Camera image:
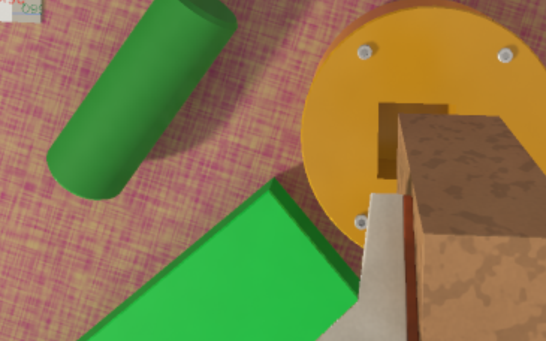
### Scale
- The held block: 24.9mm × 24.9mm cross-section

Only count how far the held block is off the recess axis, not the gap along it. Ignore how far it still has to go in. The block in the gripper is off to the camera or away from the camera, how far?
To the camera, 11 mm.

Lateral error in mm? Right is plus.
7 mm

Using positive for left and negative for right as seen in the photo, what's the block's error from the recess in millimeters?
-7 mm

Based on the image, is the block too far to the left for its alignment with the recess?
No
